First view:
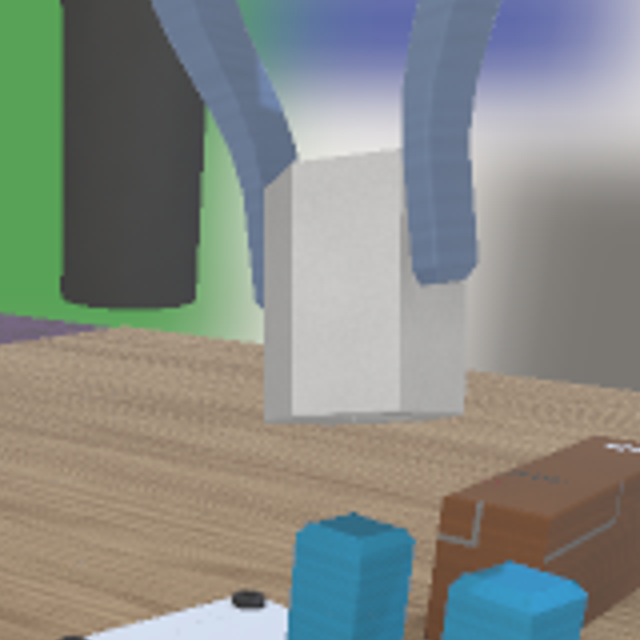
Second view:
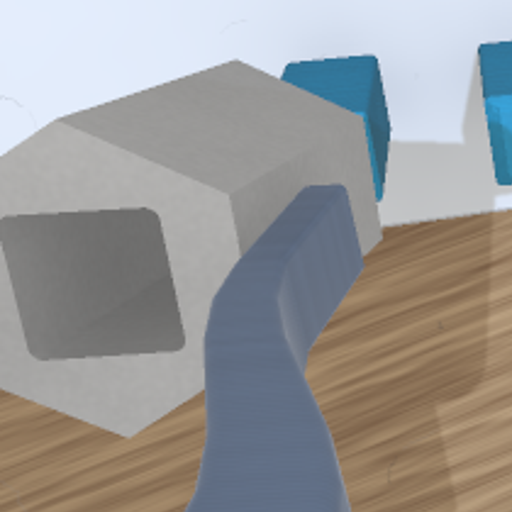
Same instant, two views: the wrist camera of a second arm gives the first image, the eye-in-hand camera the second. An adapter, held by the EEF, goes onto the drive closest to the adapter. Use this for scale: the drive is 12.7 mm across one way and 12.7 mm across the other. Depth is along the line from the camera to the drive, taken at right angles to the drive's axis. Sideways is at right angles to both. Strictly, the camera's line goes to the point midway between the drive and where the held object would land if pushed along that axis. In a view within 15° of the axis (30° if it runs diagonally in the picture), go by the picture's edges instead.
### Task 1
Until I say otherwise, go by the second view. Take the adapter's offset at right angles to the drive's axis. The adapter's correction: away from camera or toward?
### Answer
Away from the camera.
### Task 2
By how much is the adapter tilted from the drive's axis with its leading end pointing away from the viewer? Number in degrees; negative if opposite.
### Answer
1
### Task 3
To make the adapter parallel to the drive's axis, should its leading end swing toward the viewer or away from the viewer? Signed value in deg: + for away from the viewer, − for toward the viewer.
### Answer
-1
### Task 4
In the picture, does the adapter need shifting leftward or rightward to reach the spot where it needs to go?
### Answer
It needs shifting rightward.
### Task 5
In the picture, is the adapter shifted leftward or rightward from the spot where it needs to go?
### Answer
It's shifted leftward.
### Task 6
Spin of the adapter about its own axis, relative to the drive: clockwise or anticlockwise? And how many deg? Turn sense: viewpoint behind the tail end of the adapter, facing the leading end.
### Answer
0 degrees
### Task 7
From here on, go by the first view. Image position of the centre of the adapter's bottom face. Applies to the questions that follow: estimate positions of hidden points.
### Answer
(361, 419)
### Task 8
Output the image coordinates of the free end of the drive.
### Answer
(356, 525)
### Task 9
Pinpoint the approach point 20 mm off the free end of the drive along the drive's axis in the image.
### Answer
(371, 388)
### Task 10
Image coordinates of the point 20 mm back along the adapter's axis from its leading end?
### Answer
(361, 279)
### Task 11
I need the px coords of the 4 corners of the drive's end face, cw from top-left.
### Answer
(304, 522), (352, 511), (408, 528), (360, 540)
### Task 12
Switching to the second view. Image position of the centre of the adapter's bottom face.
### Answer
(261, 184)
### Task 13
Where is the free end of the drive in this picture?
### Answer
(321, 168)
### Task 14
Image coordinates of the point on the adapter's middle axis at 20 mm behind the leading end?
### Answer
(175, 236)
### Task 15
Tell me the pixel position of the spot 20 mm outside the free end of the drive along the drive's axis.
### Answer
(305, 228)
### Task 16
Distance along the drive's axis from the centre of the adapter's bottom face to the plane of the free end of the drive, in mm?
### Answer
14.4 mm
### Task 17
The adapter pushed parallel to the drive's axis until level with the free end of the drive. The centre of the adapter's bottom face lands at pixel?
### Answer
(276, 144)
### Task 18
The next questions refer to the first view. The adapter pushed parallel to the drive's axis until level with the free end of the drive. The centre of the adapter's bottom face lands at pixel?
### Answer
(350, 514)
